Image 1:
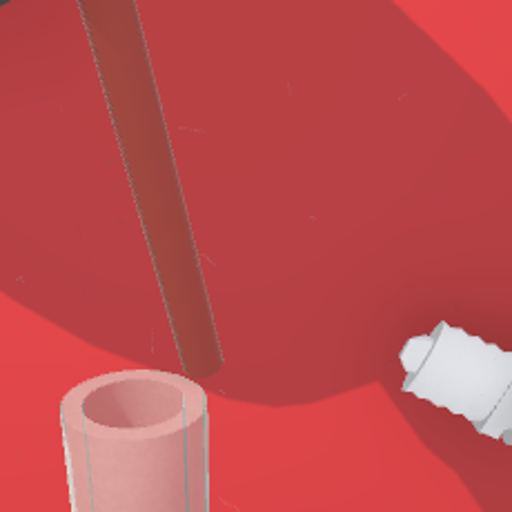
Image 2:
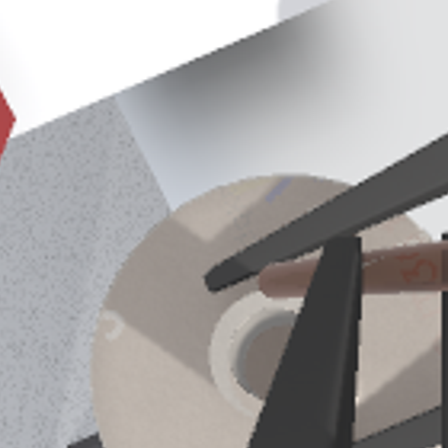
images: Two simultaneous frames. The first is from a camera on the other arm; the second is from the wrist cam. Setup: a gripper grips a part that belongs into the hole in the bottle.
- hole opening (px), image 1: [133, 402]
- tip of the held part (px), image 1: [203, 364]
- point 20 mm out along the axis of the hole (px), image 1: [121, 231]
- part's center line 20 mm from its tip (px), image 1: [160, 203]
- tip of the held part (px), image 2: [275, 281]
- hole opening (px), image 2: [275, 354]
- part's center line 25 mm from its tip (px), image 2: [333, 275]
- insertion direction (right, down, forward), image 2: [-0.01, 0.17, 0.99]
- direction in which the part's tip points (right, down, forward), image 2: [-0.31, 0.08, 0.95]
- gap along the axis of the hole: 6.3 mm
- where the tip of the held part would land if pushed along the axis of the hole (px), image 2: [277, 286]
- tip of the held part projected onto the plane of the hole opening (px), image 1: [204, 415]
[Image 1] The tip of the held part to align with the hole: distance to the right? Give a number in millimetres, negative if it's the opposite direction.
-8.0
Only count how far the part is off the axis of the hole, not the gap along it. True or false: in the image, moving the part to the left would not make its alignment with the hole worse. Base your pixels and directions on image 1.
True
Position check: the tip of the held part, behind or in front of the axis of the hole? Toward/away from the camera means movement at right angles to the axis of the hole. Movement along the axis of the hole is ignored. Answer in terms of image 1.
in front
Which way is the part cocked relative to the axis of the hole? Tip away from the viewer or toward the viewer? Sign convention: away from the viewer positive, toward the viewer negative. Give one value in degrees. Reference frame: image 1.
+14
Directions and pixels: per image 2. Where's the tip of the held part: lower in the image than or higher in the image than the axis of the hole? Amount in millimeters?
8.9 mm higher
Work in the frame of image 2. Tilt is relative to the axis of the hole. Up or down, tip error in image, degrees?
Up 4°
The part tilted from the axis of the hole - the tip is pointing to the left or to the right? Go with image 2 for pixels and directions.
left
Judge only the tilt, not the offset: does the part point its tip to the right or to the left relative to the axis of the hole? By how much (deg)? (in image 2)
17° left
